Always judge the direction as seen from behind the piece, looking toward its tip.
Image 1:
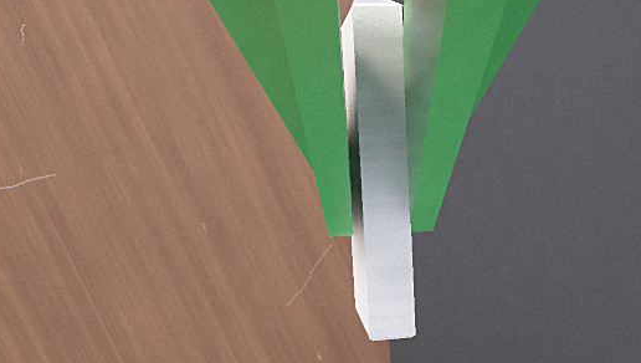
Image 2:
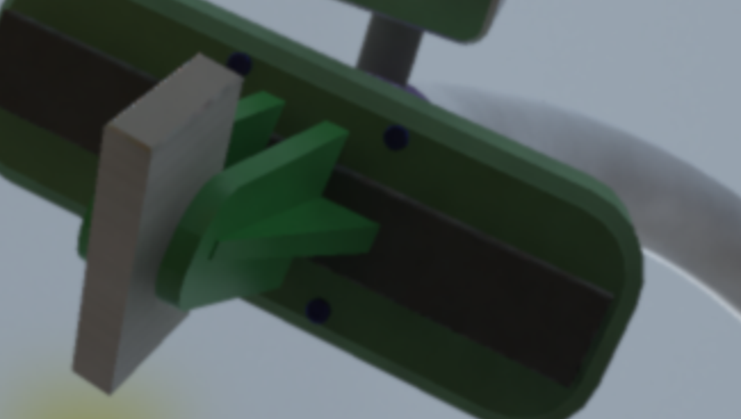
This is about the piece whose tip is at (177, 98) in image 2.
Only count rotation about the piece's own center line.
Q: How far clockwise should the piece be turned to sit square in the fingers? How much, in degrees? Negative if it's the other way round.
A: 6
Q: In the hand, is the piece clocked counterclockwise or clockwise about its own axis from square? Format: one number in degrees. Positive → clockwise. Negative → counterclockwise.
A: -6
